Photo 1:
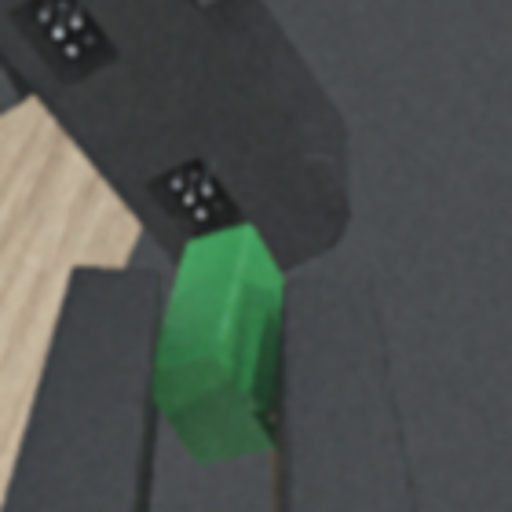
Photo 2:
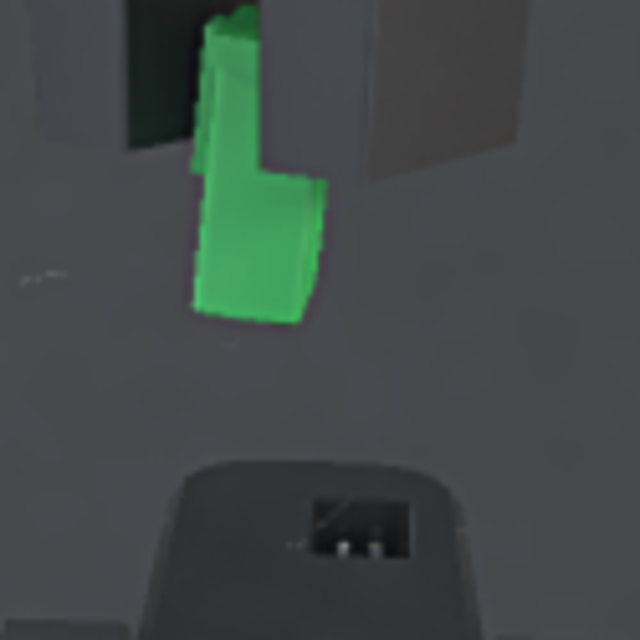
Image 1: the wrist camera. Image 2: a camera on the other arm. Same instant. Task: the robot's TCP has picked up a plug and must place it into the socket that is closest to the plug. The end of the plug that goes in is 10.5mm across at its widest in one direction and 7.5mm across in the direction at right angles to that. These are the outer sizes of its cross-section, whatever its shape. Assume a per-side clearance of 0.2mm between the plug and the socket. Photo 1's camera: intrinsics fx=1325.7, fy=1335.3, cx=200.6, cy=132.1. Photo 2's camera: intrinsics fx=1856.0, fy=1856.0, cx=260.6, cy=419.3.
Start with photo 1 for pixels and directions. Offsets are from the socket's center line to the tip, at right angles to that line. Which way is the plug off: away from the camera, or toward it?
toward
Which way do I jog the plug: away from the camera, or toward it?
away
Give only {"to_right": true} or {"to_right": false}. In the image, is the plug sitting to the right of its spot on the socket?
{"to_right": true}
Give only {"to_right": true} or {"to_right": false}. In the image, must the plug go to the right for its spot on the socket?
{"to_right": false}
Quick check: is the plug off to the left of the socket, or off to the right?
It's off to the right.
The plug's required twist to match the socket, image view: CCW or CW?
CCW
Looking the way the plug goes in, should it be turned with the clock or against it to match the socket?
Against it
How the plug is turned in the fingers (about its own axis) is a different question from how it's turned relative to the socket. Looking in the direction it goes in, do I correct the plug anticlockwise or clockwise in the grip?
clockwise
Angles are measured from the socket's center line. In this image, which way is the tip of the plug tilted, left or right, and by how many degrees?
Right, 5.5 degrees
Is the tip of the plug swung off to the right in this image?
Yes.
